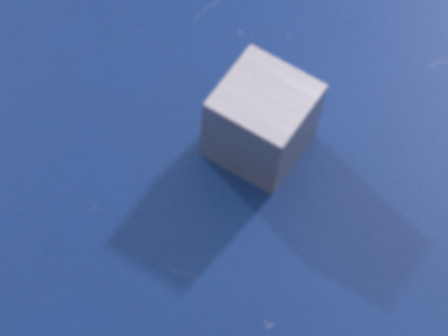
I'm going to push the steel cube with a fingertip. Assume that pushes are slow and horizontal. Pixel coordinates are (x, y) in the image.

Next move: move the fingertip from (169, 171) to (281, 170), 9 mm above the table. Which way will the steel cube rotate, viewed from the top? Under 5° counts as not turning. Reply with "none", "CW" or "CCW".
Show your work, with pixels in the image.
In the image, it goes mostly right.
The center of mass is at (261, 119).
The push's line passes below the center of mass.
Pushing right, below the center of mass, turns it counterclockwise.
Answer: CCW
